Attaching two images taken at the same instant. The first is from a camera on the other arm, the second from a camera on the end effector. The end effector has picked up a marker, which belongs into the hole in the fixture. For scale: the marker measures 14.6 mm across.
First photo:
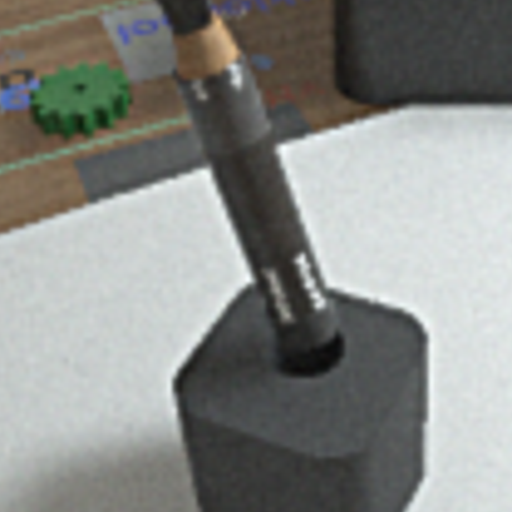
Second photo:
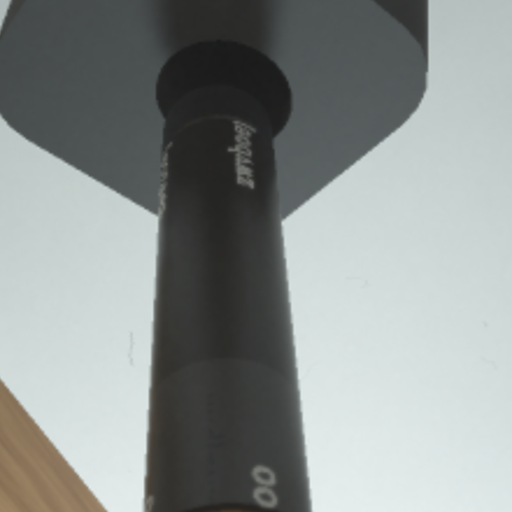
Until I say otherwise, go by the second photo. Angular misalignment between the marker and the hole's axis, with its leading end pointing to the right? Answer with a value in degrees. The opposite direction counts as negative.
-6
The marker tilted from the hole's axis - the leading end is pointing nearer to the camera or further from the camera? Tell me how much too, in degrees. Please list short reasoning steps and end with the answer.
Leading end at [217, 133]
50 mm back along its center line: [224, 396]
If it were straight, that would be at [164, 458]
The difference has a component of 57.5 px nearer to the camera
At about 4.86 px/mm, that's 57.5 / 4.86 = 11.8 mm
Its rear end leans asin(11.8 / 50) = 14° that way, so its leading end points further from the camera
=> 14 deg further
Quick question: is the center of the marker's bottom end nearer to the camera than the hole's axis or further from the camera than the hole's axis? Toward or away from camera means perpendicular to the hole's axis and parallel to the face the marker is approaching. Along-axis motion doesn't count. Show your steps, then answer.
The second photo: leading end at [217, 133], hole at [223, 99]
The first photo: leading end at [309, 332], hole at [305, 348]
Let g be the gap along the axis, d the offset away from the second photo's camera, and s the offset to the right in the second photo
s ≈ -0.1 mm
In the second photo it looks 4.3 mm out along the axis: 0.65 g + 0.76 d = 4.3
In the first photo it looks 1.3 mm across the axis (right is positive): 1.0 d + 0.02 s = 1.3
Solving: g = 5.1 mm, d = 1.3 mm
=> further
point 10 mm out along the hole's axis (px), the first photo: [302, 316]
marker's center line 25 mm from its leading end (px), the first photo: [274, 243]
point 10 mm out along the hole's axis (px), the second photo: [215, 151]
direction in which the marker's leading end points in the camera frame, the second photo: [-0.02, -0.73, 0.68]
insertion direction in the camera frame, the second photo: [0.11, -0.86, 0.50]
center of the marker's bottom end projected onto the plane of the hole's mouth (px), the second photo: [221, 107]
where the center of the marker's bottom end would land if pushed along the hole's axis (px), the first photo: [310, 348]
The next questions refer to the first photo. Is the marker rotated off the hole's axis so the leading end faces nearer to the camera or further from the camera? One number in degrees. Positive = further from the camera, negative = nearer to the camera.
-6
